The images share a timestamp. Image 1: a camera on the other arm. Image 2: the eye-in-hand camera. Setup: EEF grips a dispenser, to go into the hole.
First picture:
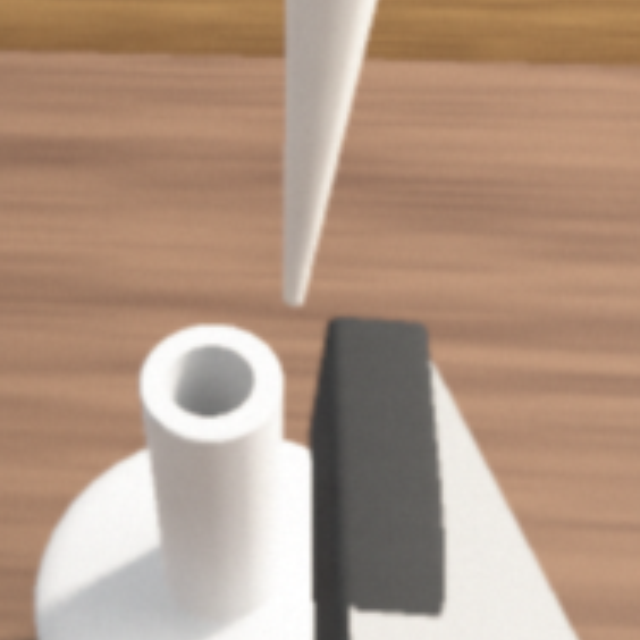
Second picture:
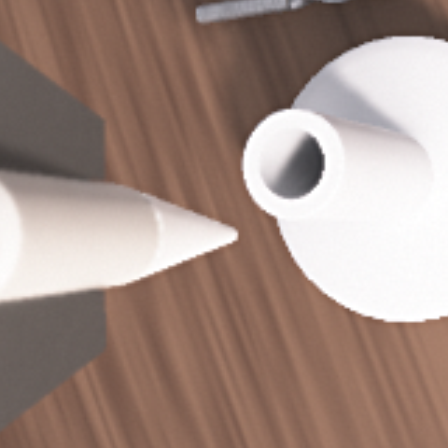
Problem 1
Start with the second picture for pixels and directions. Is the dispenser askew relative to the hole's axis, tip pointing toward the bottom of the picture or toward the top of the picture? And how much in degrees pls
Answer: 1 degree down
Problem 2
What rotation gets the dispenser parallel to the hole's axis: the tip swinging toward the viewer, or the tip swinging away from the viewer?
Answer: Toward
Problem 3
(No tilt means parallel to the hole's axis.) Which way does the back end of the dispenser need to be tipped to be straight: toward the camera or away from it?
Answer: The back end needs to be tipped away from the camera.
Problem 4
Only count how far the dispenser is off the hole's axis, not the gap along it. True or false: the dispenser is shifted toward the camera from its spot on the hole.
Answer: True
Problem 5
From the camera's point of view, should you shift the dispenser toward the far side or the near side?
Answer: The far side
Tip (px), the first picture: (293, 299)
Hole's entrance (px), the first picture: (210, 380)
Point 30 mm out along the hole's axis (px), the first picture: (200, 223)
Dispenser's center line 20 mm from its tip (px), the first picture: (311, 153)
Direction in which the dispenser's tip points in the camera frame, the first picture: [-0.05, 0.75, 0.66]
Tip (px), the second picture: (230, 234)
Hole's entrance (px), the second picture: (291, 163)
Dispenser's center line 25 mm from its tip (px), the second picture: (180, 234)
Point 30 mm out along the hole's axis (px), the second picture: (204, 152)
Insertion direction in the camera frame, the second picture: [0.31, -0.02, 0.95]
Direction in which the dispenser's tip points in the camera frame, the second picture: [0.10, -0.02, 0.99]
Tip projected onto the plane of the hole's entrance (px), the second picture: (292, 233)
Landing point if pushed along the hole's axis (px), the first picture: (291, 411)
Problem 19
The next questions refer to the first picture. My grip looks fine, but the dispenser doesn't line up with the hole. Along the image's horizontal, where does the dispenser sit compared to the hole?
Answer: To the right of it.
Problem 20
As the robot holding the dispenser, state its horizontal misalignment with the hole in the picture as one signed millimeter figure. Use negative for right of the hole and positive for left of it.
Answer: -10.2 mm
